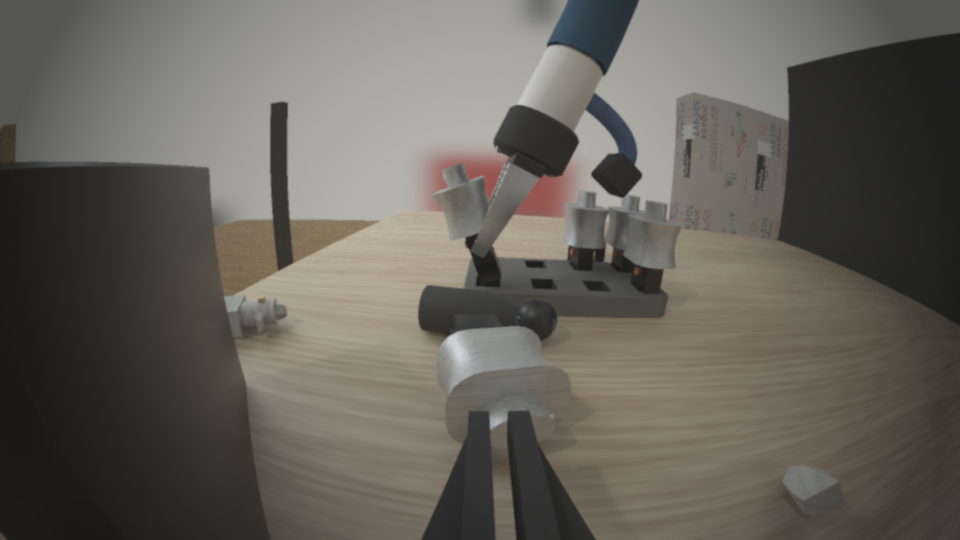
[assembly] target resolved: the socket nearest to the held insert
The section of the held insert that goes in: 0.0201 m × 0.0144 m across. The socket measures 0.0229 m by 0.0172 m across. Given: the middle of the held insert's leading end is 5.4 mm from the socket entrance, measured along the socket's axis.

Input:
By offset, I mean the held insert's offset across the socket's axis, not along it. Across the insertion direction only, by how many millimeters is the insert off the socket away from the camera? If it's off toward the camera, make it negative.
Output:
-5.7 mm
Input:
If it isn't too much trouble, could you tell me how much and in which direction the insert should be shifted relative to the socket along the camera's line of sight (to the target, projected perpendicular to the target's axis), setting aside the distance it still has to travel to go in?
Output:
5.7 mm away from the camera
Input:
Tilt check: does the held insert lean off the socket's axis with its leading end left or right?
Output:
Right
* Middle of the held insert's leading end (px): (491, 276)
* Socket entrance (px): (488, 281)
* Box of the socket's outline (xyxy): [475, 275, 500, 287]
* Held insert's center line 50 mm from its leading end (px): (467, 207)
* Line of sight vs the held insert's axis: 72°
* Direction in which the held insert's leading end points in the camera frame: [0.33, 0.91, 0.27]
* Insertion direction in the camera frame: [-0.03, 0.96, 0.29]
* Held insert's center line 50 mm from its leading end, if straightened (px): (494, 203)
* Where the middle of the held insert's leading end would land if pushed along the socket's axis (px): (491, 284)
